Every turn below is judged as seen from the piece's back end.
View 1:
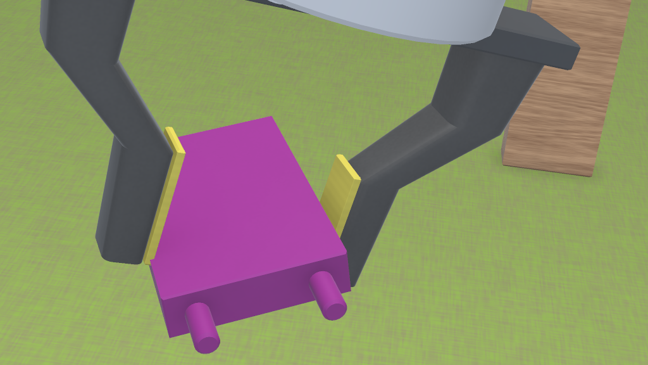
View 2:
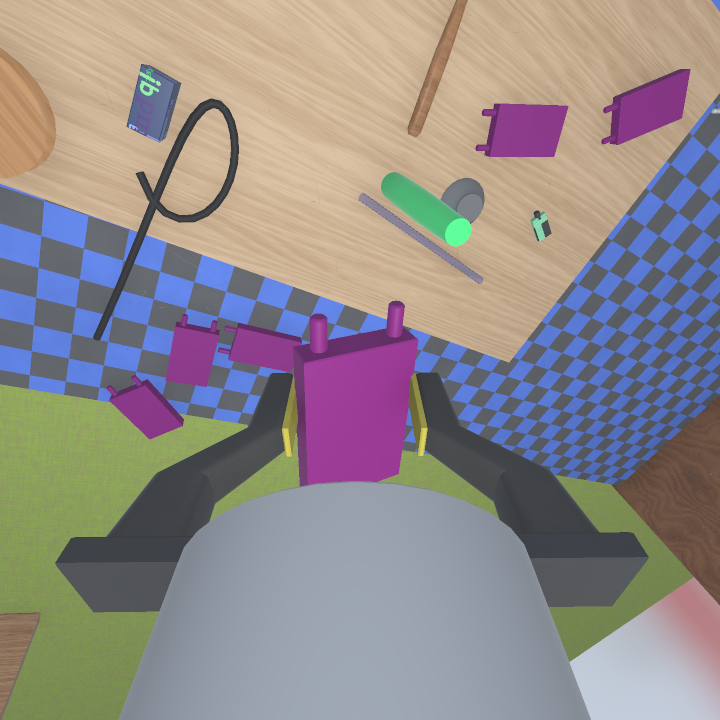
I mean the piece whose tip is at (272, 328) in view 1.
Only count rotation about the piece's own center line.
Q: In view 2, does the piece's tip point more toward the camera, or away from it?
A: Toward

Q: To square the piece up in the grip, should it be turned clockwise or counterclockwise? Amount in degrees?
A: Counterclockwise, 25 deg
